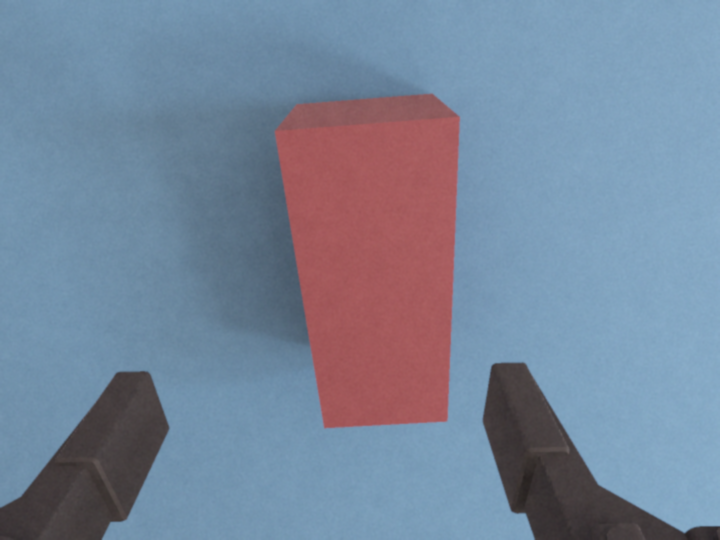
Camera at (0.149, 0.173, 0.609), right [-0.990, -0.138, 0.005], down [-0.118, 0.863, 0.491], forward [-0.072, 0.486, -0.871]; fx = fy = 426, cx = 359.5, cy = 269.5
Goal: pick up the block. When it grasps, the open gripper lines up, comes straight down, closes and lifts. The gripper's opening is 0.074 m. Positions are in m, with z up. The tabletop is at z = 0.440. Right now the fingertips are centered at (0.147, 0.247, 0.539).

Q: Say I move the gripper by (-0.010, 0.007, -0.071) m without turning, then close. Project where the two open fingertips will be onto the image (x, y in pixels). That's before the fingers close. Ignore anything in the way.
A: (264, 275) and (457, 270)

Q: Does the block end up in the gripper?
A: Yes
